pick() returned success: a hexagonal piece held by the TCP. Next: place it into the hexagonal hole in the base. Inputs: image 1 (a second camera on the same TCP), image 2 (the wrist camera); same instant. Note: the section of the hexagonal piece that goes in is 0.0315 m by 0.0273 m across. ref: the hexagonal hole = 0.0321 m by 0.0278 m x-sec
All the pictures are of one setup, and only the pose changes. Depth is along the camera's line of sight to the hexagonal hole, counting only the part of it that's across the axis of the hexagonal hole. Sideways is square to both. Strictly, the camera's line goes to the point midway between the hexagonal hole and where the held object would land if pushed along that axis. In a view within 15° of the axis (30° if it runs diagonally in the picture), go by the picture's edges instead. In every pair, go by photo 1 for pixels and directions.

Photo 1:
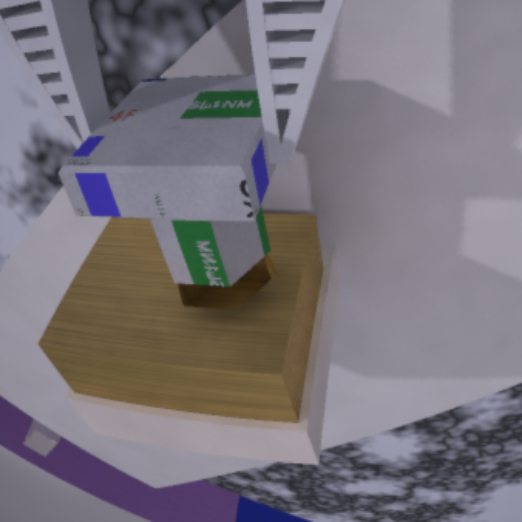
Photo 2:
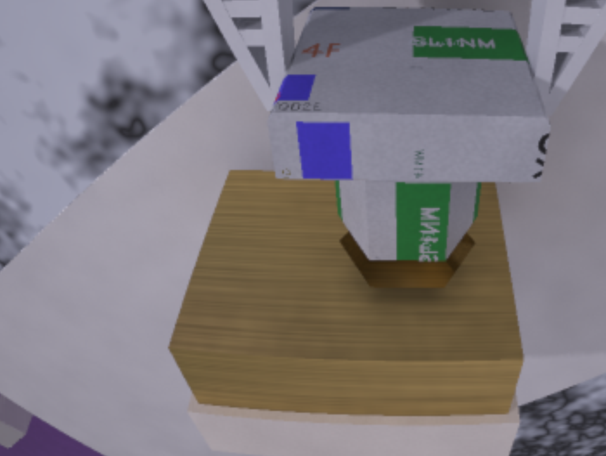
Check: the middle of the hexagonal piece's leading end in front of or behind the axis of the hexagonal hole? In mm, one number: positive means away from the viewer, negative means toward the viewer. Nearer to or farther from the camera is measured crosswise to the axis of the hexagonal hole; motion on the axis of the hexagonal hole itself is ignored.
0.0
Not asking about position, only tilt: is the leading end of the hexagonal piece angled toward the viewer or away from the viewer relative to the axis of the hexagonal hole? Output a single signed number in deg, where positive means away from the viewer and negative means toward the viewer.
0.0
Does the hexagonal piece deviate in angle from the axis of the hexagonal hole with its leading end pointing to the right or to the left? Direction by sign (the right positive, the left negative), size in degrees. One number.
0.0
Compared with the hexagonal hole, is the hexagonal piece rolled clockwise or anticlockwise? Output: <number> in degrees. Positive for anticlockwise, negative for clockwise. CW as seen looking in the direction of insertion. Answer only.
0.0
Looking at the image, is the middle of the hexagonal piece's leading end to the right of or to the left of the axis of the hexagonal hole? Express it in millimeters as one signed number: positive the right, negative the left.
0.0
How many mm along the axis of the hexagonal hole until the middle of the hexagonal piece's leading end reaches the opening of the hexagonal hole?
7.4 mm

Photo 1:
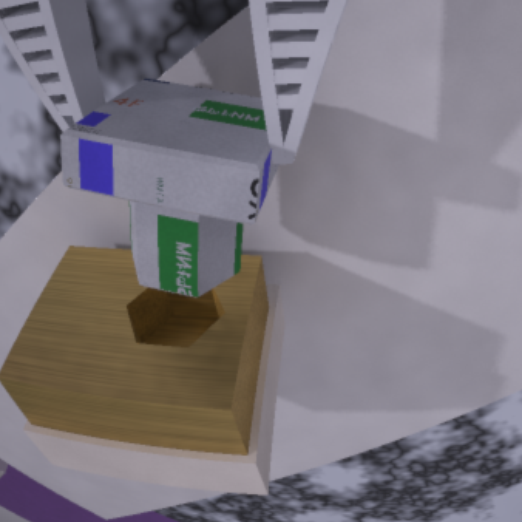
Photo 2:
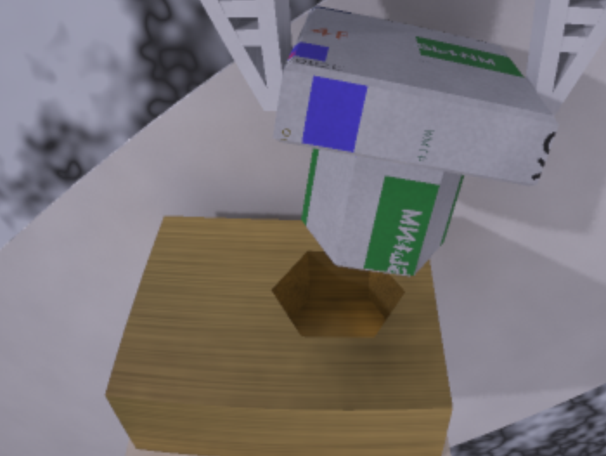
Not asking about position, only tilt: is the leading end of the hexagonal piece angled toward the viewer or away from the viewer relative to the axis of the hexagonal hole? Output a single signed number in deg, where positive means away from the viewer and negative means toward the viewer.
-2.5
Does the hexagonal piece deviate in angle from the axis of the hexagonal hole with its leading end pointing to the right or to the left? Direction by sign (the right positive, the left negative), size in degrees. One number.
-11.4
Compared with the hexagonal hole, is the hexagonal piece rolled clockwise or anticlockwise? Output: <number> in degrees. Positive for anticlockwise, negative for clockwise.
-1.6
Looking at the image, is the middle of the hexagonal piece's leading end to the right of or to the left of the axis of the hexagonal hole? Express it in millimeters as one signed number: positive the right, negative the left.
+6.5
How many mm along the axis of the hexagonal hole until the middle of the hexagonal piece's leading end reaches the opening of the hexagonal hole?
18.5 mm
